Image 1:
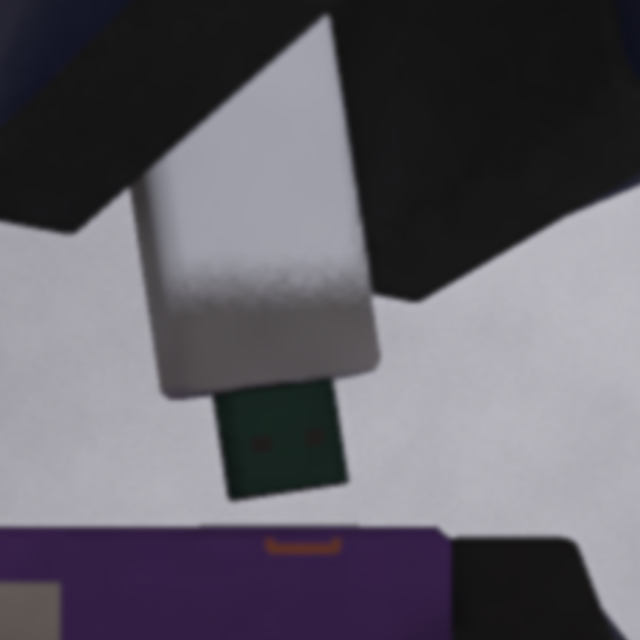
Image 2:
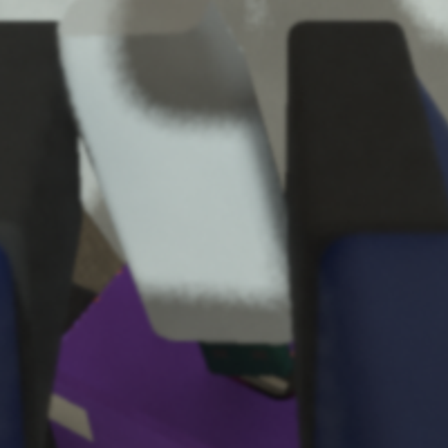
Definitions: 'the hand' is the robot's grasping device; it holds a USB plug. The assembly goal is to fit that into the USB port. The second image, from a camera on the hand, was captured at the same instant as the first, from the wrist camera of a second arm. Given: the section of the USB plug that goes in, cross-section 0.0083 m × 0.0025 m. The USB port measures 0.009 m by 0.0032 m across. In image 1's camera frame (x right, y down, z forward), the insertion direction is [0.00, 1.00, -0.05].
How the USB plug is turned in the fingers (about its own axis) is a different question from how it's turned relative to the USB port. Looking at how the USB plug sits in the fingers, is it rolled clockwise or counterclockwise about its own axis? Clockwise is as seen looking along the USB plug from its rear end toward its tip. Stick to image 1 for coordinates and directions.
clockwise
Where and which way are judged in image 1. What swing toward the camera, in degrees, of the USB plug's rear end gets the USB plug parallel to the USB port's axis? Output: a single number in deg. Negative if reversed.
-1.2
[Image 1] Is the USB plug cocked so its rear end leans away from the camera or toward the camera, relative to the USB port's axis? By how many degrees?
1.2° toward
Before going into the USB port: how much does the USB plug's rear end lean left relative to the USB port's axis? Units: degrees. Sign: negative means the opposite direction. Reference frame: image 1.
8.7
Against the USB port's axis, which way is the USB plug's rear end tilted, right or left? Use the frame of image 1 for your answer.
left
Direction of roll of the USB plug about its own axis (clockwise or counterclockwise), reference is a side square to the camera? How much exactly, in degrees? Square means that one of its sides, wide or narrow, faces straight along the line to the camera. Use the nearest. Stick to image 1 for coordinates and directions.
19.7° counterclockwise
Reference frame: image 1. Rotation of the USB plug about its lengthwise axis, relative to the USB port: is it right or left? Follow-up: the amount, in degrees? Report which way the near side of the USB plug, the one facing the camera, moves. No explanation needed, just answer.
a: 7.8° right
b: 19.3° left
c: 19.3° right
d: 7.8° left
c
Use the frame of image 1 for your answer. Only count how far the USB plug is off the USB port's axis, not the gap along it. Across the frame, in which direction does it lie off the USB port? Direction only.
right
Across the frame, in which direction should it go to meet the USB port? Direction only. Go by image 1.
left
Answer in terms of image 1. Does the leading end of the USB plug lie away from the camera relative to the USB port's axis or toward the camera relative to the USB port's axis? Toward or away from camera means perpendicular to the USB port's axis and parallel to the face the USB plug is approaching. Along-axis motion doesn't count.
toward
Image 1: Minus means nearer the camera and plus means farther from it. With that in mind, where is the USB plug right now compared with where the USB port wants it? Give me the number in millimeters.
-1.4 mm
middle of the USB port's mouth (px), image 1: [279, 525]
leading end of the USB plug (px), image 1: [289, 493]
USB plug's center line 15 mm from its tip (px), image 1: [254, 262]
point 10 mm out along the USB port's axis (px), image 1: [279, 371]
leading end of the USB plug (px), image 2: [251, 367]
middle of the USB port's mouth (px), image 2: [254, 366]
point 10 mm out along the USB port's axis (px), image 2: [245, 295]
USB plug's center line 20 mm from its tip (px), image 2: [198, 207]
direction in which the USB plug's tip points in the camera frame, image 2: [0.23, 0.82, 0.52]
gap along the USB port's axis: 2.0 mm
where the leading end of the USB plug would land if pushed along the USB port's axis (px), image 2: [252, 381]
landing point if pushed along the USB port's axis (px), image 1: [289, 525]
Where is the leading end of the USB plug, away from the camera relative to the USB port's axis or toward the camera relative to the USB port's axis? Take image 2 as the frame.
toward
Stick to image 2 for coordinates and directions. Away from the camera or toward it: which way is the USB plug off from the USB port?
toward
